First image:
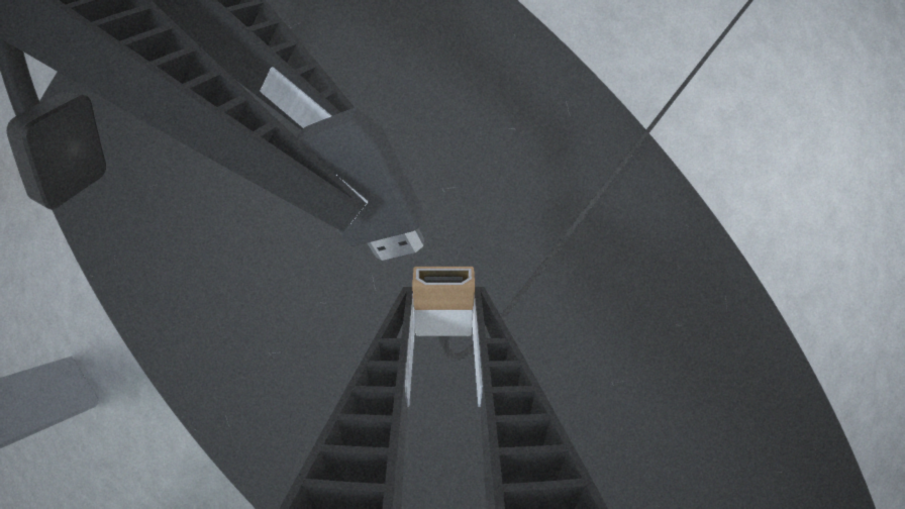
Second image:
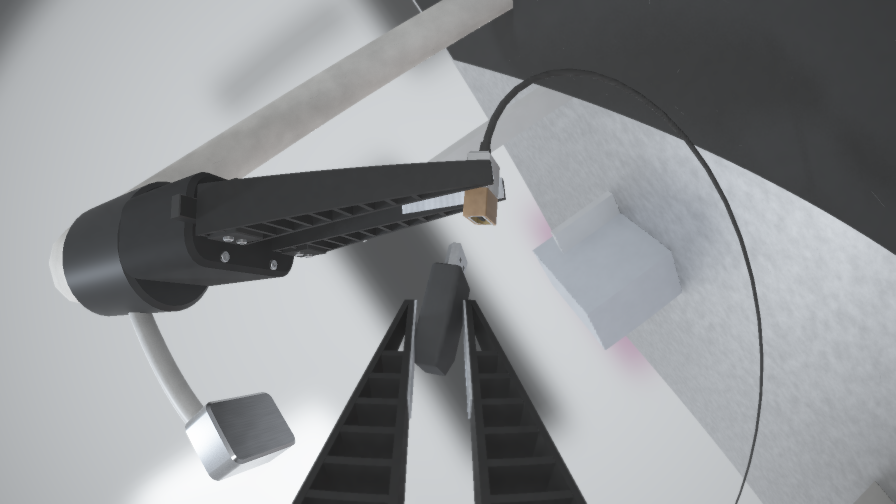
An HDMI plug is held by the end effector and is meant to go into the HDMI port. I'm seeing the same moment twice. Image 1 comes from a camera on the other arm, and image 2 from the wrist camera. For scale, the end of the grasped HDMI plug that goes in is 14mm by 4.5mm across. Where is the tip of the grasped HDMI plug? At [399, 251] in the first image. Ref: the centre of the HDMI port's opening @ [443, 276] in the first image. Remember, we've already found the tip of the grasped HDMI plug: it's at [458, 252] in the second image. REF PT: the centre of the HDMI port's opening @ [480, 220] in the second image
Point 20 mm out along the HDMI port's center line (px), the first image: [443, 222]
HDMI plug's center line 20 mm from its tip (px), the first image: [366, 194]
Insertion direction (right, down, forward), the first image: [0.00, 0.74, 0.67]
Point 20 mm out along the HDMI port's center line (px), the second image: [475, 275]
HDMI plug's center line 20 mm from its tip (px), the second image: [445, 307]
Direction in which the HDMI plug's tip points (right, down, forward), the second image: [0.22, -0.89, 0.41]
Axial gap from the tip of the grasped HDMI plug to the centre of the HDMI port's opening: 0.013 m
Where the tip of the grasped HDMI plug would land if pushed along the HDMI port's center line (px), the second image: [461, 213]
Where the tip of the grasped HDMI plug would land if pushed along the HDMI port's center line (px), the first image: [402, 285]
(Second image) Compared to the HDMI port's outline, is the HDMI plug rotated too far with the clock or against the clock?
with
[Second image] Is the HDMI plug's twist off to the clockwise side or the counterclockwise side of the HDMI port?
clockwise
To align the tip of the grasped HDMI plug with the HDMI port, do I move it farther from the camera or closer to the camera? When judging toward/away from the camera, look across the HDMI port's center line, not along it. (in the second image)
Farther
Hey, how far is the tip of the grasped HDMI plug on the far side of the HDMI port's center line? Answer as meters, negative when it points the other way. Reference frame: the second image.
-0.010
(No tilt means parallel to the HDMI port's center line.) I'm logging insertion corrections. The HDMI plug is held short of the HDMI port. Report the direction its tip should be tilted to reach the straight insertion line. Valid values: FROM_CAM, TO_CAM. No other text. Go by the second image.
TO_CAM
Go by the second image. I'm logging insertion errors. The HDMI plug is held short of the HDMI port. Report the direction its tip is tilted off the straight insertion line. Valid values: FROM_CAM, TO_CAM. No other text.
FROM_CAM
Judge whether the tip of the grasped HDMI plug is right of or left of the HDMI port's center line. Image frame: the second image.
Left
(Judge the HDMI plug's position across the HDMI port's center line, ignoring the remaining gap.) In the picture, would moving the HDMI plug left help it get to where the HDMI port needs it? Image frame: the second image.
No
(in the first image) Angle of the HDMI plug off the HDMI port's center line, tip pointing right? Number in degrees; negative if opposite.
20
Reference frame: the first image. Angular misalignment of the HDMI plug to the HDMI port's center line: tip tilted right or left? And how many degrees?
20 degrees right
